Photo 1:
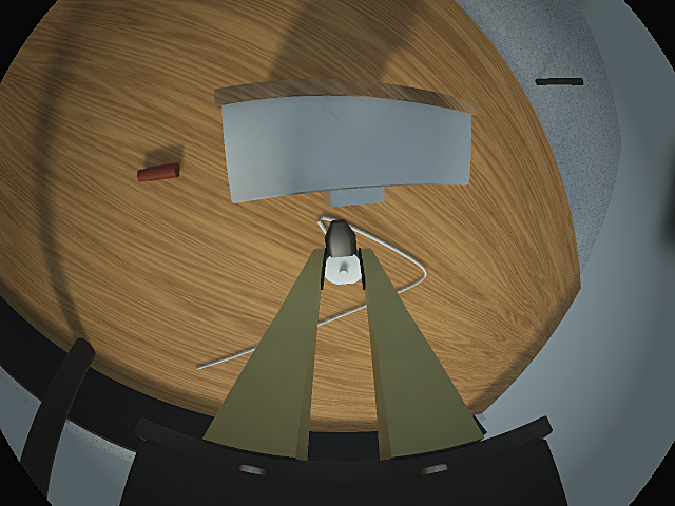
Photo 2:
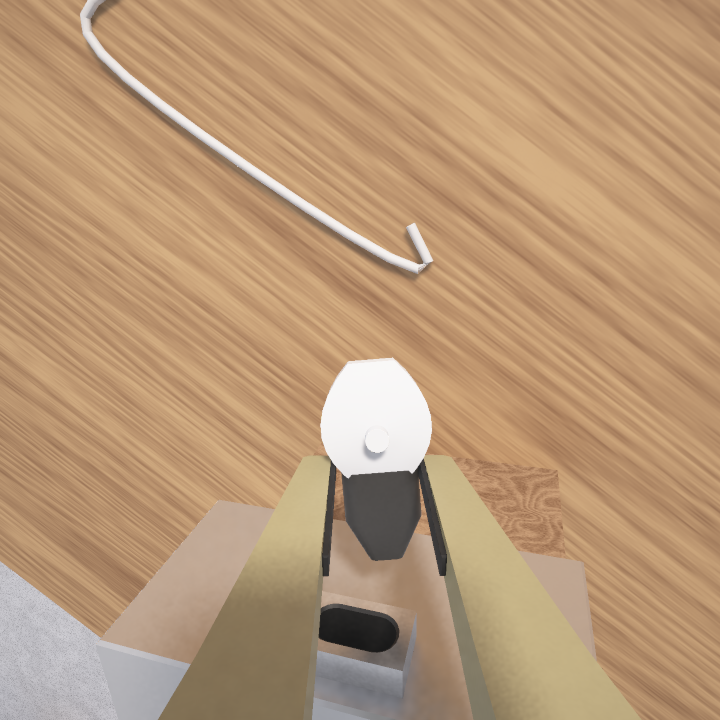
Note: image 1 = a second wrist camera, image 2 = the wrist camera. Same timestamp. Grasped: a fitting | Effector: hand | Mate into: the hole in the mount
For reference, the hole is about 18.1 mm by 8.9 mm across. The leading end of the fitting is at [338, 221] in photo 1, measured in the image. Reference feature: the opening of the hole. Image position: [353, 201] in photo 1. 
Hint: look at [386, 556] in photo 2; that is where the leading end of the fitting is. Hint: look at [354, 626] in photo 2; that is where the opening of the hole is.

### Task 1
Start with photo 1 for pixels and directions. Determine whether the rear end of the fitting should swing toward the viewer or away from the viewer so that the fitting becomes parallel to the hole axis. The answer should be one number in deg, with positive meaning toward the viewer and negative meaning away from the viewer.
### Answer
15
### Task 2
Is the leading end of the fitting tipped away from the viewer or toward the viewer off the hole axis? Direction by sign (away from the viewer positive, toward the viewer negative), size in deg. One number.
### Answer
-15
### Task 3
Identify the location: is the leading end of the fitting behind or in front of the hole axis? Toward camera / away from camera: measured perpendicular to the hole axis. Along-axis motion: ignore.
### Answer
behind
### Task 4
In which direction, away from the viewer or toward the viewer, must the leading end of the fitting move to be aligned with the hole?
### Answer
toward
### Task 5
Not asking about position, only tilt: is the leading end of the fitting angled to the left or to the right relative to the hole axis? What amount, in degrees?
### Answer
left, 3°
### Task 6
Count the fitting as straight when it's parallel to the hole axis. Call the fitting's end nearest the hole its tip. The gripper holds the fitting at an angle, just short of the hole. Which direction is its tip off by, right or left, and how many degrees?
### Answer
Left, 3 degrees
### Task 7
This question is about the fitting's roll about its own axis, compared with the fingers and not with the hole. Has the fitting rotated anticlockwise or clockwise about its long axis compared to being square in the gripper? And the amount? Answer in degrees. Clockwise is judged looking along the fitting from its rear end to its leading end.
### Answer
clockwise, 1°
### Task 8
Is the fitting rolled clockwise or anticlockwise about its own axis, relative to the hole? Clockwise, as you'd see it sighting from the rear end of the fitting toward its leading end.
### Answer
anticlockwise
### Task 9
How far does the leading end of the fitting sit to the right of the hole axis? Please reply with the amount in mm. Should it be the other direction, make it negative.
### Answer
-7.4
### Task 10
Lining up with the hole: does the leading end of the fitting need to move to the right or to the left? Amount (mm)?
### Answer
right, 7.4 mm
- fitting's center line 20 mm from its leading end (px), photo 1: [341, 251]
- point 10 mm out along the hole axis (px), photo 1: [353, 221]
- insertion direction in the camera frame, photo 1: [-0.04, -0.90, -0.43]
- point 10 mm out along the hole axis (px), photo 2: [353, 591]
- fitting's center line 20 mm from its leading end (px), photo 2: [379, 469]
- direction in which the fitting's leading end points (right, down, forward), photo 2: [0.08, 0.99, 0.13]
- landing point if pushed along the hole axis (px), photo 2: [387, 596]
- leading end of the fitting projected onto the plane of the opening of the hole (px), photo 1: [337, 198]
